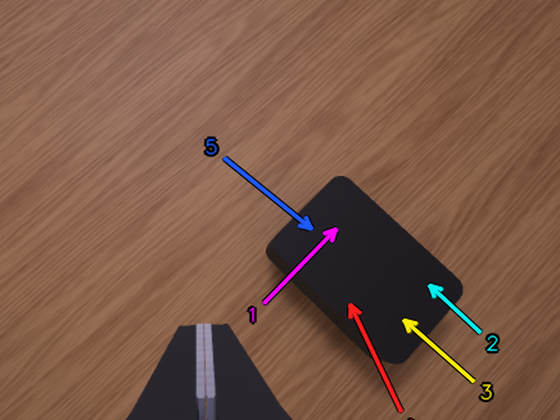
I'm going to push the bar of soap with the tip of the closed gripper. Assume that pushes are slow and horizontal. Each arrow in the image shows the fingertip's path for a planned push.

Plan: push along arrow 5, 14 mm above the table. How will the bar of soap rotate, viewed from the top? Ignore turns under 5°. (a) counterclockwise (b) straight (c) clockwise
b
